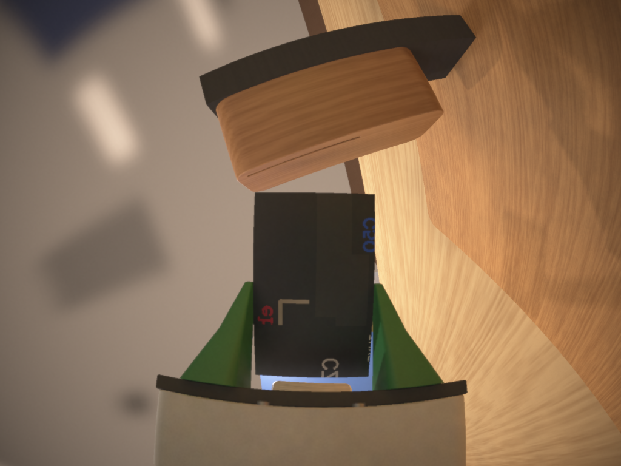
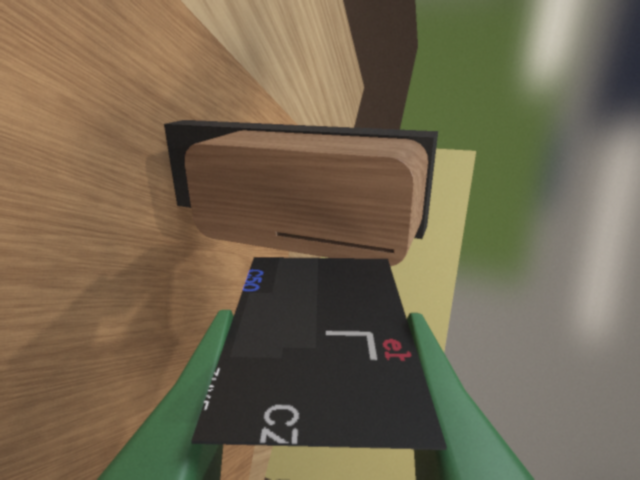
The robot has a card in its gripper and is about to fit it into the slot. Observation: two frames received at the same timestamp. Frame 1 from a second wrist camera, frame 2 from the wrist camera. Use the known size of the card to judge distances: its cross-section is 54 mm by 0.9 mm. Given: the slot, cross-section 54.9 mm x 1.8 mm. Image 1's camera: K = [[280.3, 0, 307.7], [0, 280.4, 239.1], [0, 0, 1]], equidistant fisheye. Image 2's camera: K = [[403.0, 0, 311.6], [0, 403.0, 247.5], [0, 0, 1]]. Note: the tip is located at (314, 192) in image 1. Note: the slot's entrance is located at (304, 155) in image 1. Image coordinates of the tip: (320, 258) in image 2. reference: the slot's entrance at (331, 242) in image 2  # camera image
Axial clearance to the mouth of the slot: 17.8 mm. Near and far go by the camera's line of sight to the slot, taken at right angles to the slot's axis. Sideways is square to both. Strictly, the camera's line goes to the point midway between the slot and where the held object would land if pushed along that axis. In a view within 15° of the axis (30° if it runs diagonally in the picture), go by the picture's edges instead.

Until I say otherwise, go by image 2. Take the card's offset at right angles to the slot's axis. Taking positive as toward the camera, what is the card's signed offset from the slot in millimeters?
+1.3 mm
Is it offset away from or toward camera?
Toward
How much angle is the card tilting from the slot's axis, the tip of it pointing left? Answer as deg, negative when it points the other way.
+17
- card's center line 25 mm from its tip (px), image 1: (314, 249)
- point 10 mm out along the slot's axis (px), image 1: (311, 175)
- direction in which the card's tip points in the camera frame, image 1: [0.01, -1.00, 0.02]
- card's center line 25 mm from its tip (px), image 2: (320, 291)
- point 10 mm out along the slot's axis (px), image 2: (324, 251)
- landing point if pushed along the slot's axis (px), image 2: (335, 241)
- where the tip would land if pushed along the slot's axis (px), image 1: (301, 156)
